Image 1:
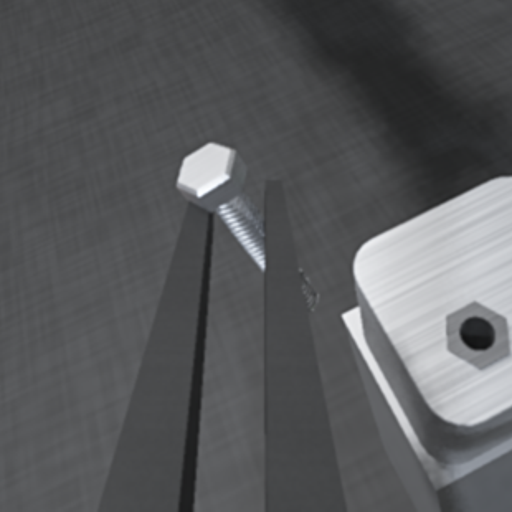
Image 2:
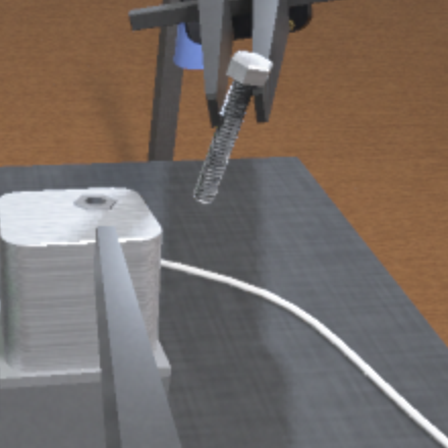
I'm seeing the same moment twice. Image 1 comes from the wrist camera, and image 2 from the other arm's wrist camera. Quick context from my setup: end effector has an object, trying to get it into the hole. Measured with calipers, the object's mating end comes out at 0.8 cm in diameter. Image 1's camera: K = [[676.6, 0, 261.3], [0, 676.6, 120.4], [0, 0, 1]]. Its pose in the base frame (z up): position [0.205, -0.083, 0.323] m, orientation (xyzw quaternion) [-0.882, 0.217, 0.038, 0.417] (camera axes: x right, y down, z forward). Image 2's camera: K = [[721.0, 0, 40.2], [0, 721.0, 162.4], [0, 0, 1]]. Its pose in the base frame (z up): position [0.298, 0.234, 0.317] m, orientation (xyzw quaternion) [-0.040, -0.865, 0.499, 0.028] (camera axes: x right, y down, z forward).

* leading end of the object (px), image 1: (304, 300)
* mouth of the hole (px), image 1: (477, 333)
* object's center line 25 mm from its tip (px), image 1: (265, 247)
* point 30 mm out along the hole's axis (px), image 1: (489, 287)
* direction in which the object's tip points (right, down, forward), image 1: [0.41, 0.66, 0.63]
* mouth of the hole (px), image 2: (95, 200)
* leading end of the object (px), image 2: (202, 197)
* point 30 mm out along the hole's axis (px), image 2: (96, 128)
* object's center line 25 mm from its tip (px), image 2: (223, 139)
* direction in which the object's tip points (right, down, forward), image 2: [-0.18, 0.84, 0.52]
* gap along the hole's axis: 8.7 mm
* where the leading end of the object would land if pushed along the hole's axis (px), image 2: (201, 219)
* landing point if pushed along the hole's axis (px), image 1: (308, 313)
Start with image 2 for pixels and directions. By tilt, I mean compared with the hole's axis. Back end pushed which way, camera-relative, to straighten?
Away from the camera.
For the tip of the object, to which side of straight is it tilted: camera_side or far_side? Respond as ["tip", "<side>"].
["tip", "far_side"]
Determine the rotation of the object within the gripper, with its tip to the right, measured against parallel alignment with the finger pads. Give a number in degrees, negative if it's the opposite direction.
-24.7
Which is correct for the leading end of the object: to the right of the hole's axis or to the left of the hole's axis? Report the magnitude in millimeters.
40.6 mm right
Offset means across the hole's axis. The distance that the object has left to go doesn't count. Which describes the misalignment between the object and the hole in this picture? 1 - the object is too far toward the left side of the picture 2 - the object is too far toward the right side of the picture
2
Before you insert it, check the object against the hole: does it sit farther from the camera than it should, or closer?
Closer
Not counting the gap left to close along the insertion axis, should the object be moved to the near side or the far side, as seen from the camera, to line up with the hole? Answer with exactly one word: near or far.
far
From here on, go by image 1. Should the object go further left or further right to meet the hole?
right
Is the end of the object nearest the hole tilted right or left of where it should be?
right
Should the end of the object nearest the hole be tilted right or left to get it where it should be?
left
